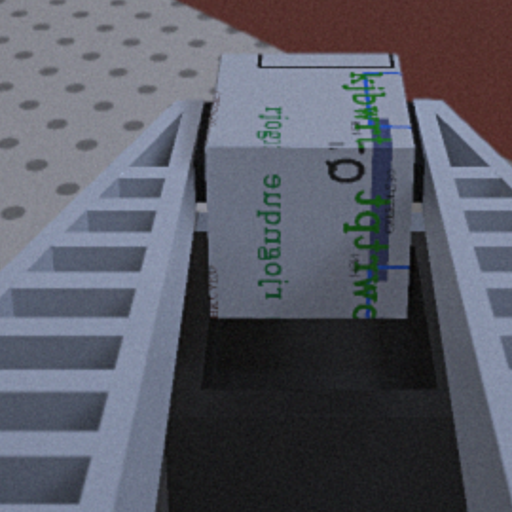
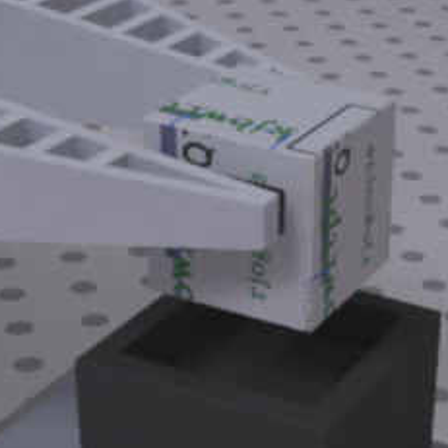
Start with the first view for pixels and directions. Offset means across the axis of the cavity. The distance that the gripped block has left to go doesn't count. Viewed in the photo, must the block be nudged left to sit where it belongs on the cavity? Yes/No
No
